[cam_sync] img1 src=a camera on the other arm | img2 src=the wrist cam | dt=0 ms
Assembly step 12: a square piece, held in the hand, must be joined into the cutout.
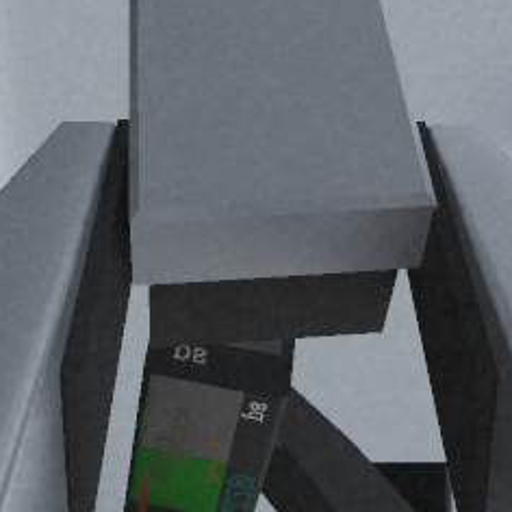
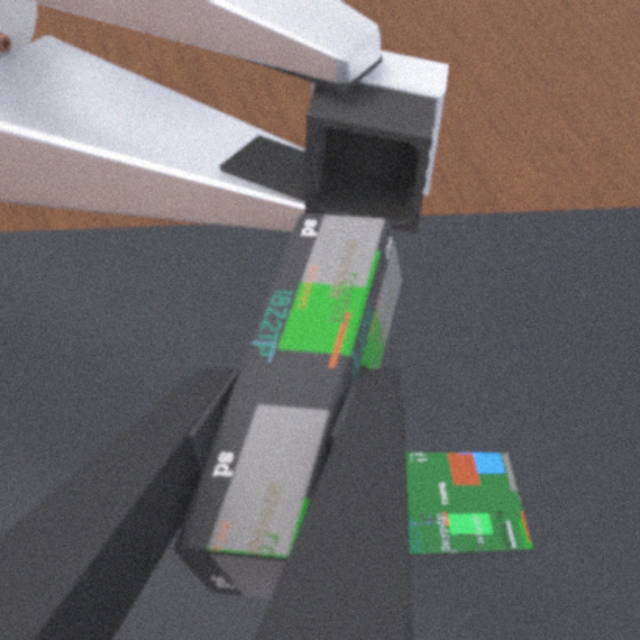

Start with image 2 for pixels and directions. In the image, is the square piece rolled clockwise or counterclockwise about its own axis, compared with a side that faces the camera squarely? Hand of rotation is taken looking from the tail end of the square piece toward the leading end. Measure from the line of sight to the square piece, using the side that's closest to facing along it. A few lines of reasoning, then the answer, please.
Across its leading end, its midline runs from (307, 247) to (396, 253)
Square to the camera, that would run from (306, 234) to (395, 265)
So it's rolled about 22° counterclockwise
Final answer: counterclockwise
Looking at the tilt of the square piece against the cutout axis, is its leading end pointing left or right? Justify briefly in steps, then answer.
Leading end at (351, 250)
50 mm back along its center line: (288, 452)
If it were straight, that would be at (313, 441)
The difference has a component of 22.4 px left
At about 5.9 px/mm, that's 22.4 / 5.9 = 3.8 mm
Its tail end leans asin(3.8 / 50) = 4° that way, so its leading end points right
Final answer: right
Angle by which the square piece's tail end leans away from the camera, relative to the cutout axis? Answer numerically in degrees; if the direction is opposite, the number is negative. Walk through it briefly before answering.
Leading end at (351, 250)
50 mm back along its center line: (288, 452)
If it were straight, that would be at (313, 441)
The difference has a component of 17.0 px away from the camera
At about 3.21 px/mm, that's 17.0 / 3.21 = 5.3 mm
Its tail end leans asin(5.3 / 50) = 6° that way, so its leading end points towards the camera
Final answer: 6
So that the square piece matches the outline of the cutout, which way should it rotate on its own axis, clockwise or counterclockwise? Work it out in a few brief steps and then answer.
Across its leading end, its midline runs from (307, 247) to (396, 253)
Matched to the cutout, that would run from (305, 239) to (397, 260)
So it's rolled about 13° counterclockwise
Final answer: clockwise
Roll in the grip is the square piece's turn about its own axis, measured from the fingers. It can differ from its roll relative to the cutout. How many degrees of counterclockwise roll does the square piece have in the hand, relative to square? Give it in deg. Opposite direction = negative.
0
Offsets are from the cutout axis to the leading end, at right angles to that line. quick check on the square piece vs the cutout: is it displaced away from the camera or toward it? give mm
away from the camera, 3.2 mm
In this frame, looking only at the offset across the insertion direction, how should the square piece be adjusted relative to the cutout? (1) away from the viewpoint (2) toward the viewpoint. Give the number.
2
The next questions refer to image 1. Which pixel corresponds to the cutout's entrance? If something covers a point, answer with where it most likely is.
(256, 233)
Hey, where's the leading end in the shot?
(226, 318)
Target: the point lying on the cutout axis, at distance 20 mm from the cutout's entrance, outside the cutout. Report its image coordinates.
(249, 312)
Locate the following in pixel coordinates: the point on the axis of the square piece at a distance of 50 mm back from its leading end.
(189, 492)
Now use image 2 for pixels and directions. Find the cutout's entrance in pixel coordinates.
(365, 178)
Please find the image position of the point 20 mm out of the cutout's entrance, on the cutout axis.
(353, 236)
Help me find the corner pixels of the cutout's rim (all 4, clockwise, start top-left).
(316, 126), (420, 146), (408, 224), (314, 208)
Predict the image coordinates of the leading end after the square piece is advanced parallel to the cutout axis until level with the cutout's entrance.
(364, 189)
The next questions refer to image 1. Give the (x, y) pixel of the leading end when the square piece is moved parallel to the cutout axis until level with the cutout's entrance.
(231, 235)
